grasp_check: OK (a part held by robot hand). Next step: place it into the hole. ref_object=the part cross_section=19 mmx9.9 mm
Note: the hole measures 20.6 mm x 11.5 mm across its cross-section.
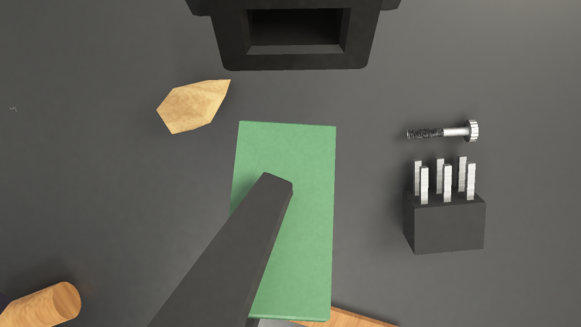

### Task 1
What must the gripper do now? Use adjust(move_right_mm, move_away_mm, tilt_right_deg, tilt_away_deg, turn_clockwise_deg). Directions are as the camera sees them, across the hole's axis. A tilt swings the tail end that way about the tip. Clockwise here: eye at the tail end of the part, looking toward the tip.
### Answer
adjust(1.9, -2.6, 4, -3, -1)

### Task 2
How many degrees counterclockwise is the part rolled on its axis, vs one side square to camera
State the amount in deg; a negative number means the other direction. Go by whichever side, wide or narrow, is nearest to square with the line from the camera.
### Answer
+2

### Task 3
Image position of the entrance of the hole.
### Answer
(295, 32)

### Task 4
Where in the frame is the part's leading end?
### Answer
(288, 133)

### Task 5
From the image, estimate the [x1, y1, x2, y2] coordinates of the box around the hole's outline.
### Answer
[246, 13, 343, 50]

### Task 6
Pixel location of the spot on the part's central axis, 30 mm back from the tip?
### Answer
(277, 280)

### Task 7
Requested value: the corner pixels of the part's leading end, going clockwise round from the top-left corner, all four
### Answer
(241, 120), (333, 125), (329, 144), (246, 139)

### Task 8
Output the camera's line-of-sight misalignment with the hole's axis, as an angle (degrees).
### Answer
49°

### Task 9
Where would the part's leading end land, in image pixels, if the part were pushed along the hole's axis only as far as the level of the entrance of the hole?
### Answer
(286, 40)

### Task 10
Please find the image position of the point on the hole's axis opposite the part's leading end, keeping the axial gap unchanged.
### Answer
(297, 126)

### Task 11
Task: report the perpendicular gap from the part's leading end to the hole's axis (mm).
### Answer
3 mm
